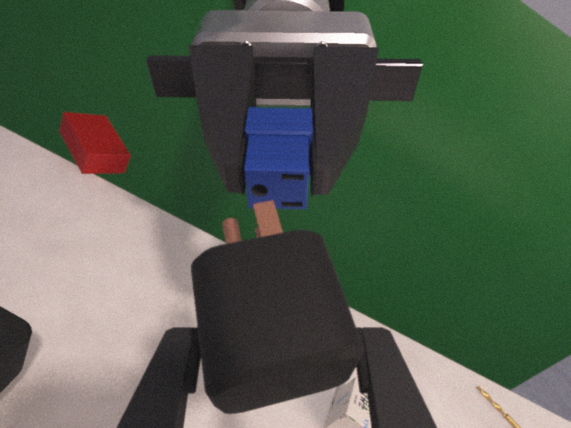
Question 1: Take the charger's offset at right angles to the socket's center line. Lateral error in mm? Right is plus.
-8.6 mm
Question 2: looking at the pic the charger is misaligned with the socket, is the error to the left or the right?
to the left
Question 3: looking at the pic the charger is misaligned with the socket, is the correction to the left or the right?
to the right
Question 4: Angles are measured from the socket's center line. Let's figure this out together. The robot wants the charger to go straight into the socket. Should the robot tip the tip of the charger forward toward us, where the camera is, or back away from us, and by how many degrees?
Back away from us, 4 degrees.
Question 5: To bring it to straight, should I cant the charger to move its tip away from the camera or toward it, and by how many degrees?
Tip away from the camera, 4°
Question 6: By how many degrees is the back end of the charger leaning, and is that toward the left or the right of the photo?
16°, toward the right.
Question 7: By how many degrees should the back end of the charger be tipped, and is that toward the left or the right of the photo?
16°, toward the left.
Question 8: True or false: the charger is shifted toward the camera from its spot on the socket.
False
